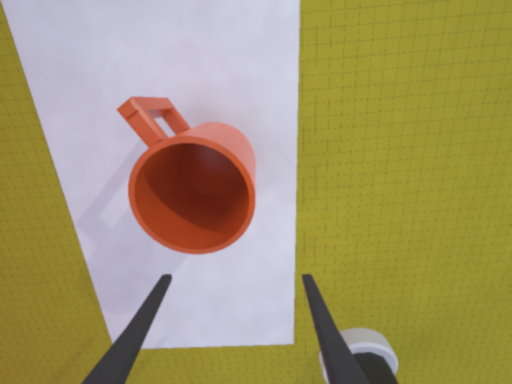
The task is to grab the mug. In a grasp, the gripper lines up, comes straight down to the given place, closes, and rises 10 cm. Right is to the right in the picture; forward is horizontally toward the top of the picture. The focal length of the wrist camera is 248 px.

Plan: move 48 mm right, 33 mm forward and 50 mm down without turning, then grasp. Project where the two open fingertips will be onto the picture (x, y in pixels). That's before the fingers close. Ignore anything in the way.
(258, 189) and (361, 189)

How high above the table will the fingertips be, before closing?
62 mm

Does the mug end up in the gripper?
No.
